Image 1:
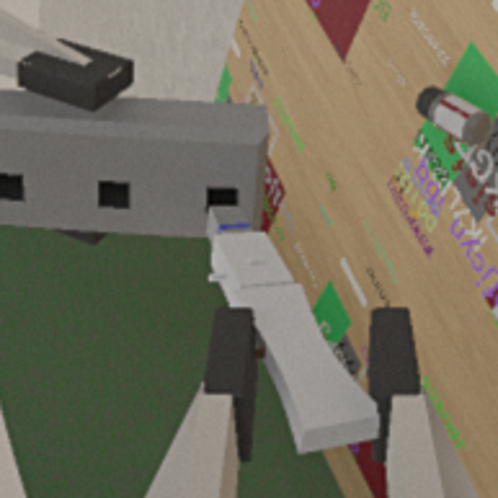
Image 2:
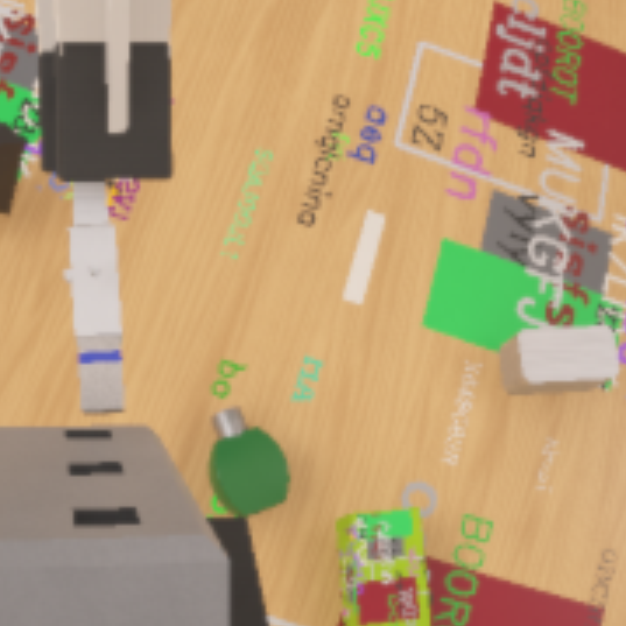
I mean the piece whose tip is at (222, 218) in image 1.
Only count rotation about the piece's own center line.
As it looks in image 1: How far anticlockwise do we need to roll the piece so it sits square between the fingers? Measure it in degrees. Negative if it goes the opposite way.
+10
